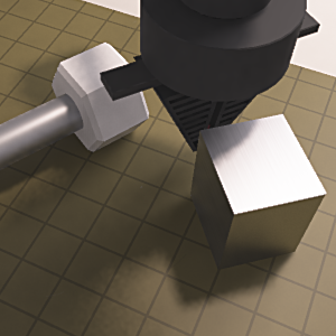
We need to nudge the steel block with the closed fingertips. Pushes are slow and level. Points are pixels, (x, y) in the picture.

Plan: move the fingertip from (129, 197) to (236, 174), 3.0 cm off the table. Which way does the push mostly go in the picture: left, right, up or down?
right

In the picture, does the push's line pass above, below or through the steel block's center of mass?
Above it

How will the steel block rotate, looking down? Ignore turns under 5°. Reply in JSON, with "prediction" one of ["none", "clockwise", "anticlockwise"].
{"prediction": "clockwise"}
